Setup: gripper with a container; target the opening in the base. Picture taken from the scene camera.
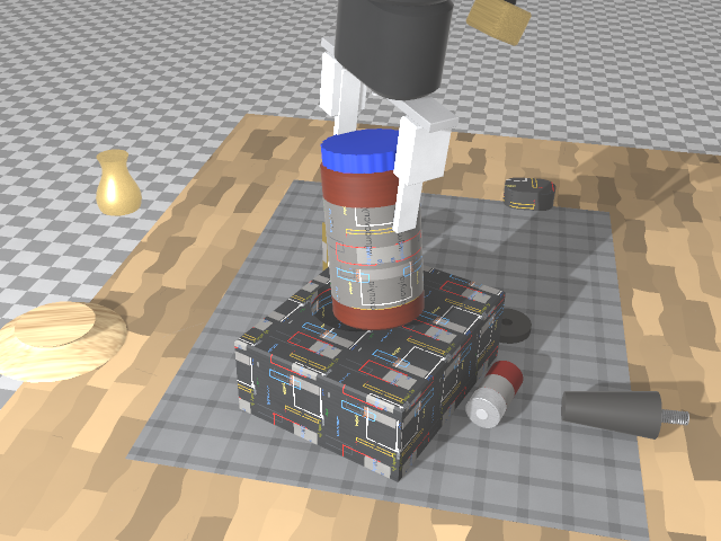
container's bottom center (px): [378, 309]
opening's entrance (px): [357, 303]
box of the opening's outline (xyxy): [310, 278, 403, 331]
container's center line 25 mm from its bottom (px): [376, 277]
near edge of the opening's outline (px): [356, 331]
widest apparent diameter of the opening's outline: 94 px
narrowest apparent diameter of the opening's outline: 53 px
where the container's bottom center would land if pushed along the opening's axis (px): [378, 321]

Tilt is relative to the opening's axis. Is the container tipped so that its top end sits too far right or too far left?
left

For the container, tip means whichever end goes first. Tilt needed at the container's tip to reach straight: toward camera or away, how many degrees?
Away, 8°

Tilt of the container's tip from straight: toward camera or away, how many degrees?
Toward, 8°

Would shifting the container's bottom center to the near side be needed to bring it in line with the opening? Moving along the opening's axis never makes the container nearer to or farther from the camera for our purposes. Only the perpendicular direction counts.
no

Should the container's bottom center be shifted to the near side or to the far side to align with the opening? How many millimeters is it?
22.0 mm to the far side
